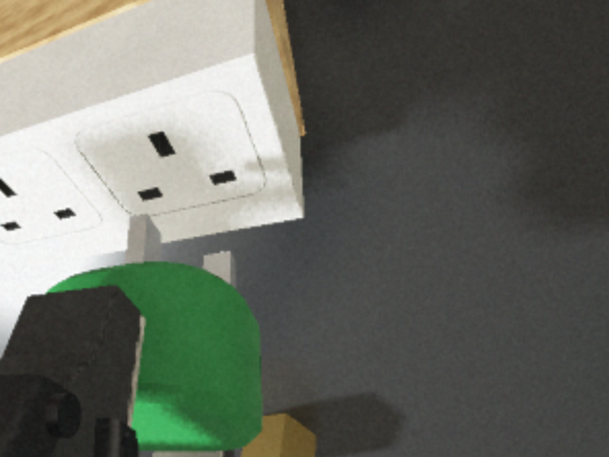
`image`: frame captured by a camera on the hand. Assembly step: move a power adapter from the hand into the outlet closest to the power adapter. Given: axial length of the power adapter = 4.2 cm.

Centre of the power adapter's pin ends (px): x=159, y=242
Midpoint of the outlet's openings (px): x=172, y=163
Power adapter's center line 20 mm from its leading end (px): x=153, y=324
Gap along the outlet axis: 0.032 m
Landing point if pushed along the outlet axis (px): x=170, y=135
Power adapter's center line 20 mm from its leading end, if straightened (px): x=151, y=323
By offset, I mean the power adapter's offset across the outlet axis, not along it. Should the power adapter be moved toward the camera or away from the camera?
away from the camera
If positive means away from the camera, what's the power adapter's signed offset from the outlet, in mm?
-10 mm
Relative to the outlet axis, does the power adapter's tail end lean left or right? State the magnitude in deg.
1.5 deg right
